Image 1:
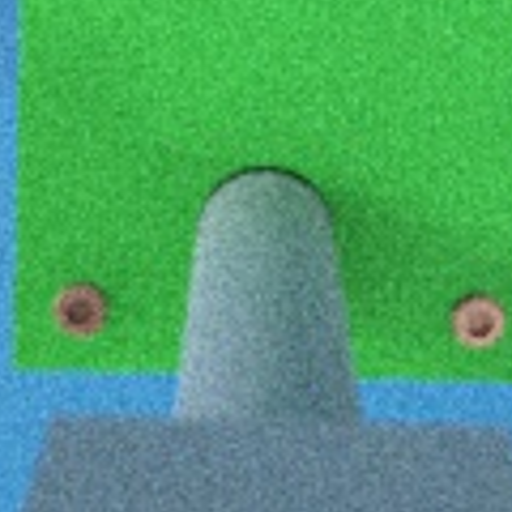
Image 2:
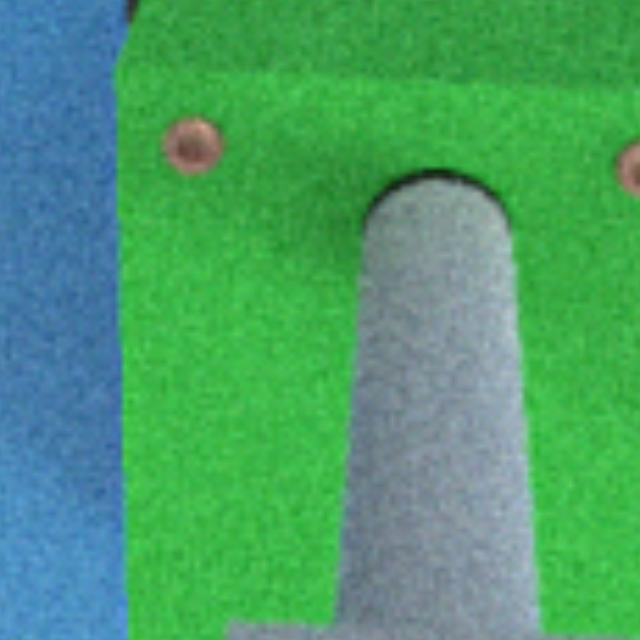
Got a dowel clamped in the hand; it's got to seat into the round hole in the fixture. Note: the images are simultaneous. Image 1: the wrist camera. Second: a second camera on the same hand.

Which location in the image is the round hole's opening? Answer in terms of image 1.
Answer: (265, 231)

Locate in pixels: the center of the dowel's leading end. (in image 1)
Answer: (264, 237)

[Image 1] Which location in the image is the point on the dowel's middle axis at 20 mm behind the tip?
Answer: (267, 344)

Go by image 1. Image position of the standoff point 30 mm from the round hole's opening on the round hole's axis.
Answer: (269, 409)

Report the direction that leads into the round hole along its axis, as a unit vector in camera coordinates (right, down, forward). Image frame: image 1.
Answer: [-0.03, -0.11, 0.99]

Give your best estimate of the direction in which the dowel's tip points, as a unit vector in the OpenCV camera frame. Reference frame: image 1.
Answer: [-0.03, -0.11, 0.99]

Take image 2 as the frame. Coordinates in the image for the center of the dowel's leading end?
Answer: (437, 246)

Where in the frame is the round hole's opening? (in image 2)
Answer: (436, 235)

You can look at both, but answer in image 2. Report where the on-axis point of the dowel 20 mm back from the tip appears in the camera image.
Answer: (437, 415)

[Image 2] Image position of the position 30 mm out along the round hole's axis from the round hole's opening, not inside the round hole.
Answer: (436, 505)

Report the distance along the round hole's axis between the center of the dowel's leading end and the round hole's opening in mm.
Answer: 1 mm

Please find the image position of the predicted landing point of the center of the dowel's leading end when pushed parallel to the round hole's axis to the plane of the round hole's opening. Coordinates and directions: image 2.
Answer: (437, 236)

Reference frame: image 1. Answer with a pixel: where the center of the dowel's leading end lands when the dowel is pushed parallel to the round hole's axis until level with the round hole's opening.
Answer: (264, 231)
